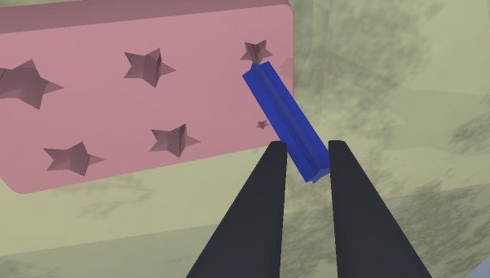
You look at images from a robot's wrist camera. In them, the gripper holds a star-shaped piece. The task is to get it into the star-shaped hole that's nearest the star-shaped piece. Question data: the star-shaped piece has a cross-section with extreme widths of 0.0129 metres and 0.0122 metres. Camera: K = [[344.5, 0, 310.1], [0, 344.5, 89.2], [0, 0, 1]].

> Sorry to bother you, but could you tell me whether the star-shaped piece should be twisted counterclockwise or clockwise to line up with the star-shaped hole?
Counterclockwise
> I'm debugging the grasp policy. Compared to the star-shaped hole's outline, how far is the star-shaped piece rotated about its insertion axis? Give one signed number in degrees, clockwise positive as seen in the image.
21°
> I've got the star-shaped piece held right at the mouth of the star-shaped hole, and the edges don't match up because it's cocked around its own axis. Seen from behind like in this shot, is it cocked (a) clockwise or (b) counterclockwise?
a
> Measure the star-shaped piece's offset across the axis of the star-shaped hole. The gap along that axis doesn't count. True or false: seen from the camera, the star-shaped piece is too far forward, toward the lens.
True
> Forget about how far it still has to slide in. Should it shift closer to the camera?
No
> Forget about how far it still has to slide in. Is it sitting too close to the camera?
Yes
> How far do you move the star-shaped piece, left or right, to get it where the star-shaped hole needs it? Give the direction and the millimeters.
2.3 mm right
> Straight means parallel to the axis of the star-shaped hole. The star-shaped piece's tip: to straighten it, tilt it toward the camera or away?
Away, by 17°.
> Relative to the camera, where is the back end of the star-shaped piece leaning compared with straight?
Away from the camera
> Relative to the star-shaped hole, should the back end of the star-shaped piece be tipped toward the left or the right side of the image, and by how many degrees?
Toward the left side, 13 degrees
